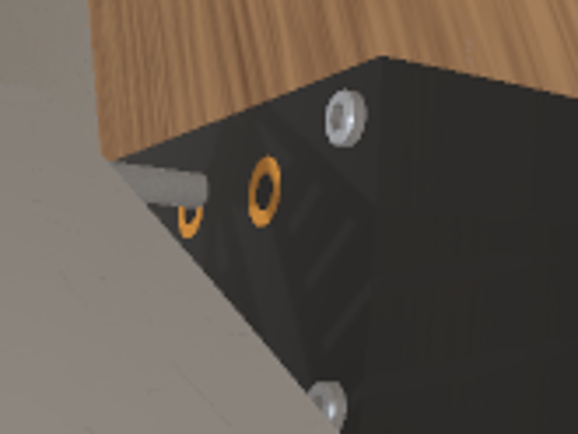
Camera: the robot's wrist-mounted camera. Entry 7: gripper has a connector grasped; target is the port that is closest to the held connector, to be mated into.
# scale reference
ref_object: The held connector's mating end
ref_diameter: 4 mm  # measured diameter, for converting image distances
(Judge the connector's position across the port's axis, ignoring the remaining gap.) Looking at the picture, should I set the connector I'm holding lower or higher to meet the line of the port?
higher
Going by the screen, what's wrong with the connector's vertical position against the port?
It's low
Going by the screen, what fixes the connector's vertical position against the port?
Bring it higher
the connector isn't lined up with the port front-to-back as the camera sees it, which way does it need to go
forward, toward the camera
